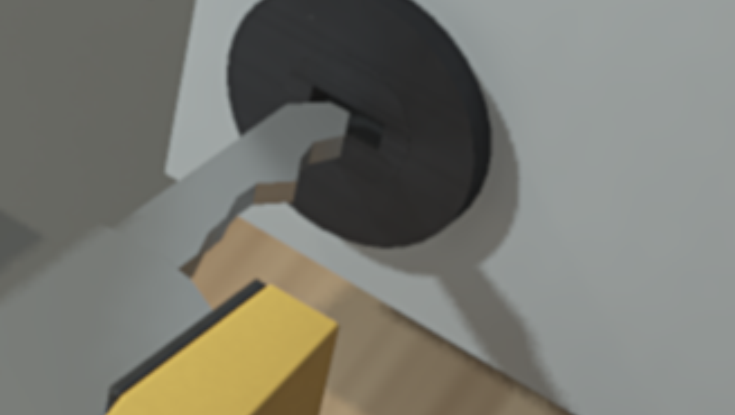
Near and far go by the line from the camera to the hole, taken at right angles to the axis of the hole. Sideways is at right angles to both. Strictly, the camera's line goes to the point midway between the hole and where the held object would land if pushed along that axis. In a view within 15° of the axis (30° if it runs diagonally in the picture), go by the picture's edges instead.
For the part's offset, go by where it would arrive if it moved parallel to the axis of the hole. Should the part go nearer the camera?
Yes
